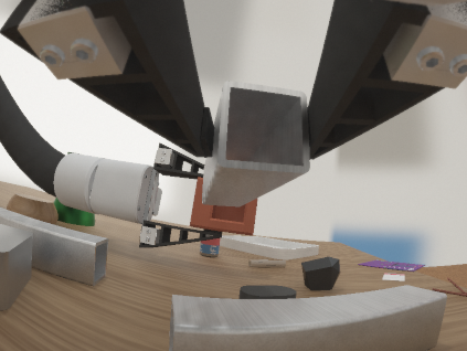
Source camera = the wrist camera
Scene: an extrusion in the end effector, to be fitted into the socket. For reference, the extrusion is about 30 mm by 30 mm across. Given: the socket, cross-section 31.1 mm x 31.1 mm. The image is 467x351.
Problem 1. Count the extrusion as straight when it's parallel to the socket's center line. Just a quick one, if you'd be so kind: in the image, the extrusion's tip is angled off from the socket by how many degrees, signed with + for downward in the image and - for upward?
-2°

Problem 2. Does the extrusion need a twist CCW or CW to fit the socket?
It needs a 6° twist CW.

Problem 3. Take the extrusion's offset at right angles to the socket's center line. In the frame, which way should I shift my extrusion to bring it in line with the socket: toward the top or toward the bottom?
bottom

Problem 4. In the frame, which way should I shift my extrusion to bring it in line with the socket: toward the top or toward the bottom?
bottom

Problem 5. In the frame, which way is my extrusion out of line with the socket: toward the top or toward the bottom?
top

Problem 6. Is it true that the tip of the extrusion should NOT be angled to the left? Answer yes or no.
yes
